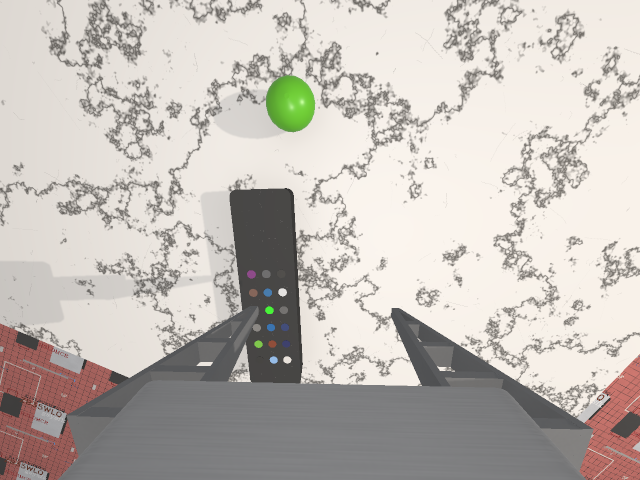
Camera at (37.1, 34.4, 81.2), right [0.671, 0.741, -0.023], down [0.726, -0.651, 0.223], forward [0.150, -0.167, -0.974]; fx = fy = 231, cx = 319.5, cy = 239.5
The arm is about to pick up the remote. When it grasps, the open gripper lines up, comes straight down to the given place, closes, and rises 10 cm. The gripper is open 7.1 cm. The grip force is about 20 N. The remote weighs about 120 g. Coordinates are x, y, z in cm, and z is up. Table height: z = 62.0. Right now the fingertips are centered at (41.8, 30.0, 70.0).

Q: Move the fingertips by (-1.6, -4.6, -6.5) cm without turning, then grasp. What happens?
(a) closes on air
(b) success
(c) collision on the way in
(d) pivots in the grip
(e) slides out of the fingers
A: b

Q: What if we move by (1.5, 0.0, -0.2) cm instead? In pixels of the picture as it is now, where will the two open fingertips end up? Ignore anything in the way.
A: (278, 326) and (407, 328)

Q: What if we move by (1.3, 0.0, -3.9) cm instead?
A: (286, 293) and (387, 295)

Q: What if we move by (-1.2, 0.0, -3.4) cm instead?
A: (260, 272) and (366, 273)

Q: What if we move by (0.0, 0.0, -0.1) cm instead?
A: (259, 308) and (390, 310)

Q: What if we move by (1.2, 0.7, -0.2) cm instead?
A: (283, 315) and (414, 317)

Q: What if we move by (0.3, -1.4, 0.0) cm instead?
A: (244, 329) and (373, 331)

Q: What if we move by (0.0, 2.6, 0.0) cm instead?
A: (293, 280) and (431, 281)

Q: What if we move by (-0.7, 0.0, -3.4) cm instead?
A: (264, 276) and (370, 277)
